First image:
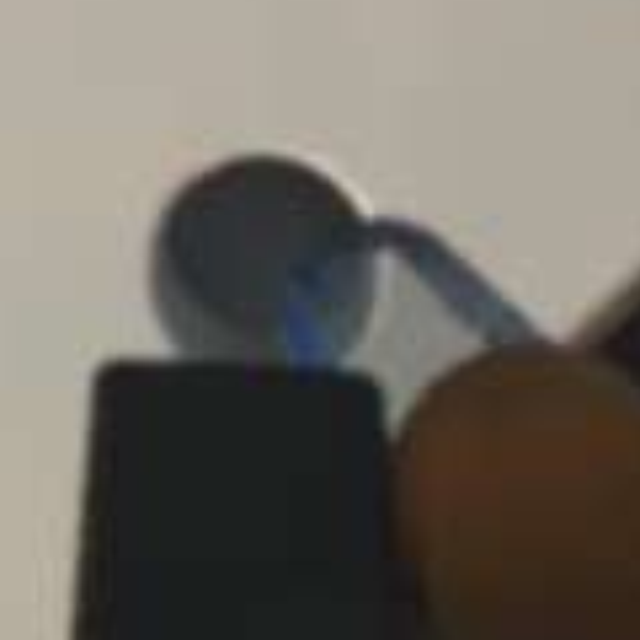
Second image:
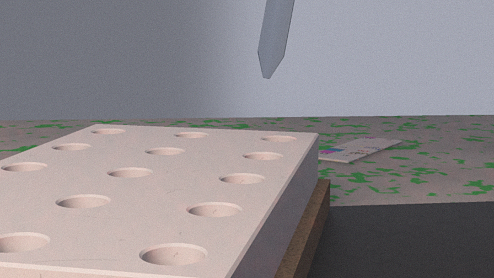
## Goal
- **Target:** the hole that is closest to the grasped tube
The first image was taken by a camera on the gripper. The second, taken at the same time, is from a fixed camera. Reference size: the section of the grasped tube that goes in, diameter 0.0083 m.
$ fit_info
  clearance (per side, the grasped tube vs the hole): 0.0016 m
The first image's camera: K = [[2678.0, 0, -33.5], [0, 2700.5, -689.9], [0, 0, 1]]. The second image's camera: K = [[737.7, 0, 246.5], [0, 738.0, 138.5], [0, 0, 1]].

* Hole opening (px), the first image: (267, 271)
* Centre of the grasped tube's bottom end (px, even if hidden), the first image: (345, 280)
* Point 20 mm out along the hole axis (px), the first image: (270, 336)
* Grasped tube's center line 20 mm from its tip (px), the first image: (453, 408)
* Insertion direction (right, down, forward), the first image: [0.10, 0.20, 0.97]
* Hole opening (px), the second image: (262, 155)
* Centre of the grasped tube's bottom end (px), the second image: (266, 78)
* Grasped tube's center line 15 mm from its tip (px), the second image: (275, 29)
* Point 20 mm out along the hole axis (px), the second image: (263, 90)
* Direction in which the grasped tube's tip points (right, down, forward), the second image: [-0.18, 0.97, 0.14]
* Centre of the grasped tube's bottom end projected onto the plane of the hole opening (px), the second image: (265, 153)
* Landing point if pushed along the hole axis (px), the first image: (329, 213)

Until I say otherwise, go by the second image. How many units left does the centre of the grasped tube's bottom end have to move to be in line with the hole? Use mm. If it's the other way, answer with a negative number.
1

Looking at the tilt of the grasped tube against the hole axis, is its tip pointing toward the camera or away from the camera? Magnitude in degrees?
2° toward

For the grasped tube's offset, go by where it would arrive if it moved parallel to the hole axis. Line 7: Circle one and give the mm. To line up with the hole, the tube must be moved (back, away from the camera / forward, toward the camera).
Forward, toward the camera, 4 mm

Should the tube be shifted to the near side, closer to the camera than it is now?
Yes

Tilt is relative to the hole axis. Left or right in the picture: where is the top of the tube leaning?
Right

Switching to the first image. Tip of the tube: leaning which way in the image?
Left

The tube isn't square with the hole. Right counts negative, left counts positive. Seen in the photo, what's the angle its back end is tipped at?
-9°
